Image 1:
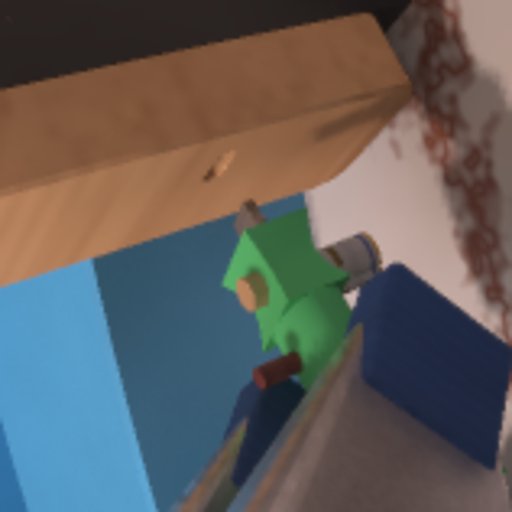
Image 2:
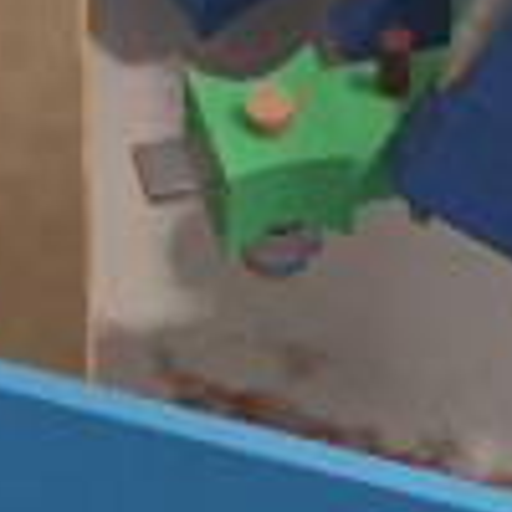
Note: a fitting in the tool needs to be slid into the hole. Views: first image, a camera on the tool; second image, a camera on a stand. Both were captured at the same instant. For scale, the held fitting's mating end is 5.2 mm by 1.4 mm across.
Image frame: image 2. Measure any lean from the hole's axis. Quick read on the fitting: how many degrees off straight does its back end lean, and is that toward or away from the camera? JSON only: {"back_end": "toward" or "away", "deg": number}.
{"back_end": "away", "deg": 6}

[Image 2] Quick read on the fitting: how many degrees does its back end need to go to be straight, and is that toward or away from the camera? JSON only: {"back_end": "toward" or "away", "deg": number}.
{"back_end": "toward", "deg": 6}

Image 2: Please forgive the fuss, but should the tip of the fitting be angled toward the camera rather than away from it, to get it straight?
No

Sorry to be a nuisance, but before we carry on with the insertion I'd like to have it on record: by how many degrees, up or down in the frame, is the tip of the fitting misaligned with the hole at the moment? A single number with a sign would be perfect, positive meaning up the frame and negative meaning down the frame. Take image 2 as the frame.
-5°

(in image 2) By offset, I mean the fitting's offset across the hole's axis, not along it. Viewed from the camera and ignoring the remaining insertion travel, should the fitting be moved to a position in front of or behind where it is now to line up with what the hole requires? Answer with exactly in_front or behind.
behind

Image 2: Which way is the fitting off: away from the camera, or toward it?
toward

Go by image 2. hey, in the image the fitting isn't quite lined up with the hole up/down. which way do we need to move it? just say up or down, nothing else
up
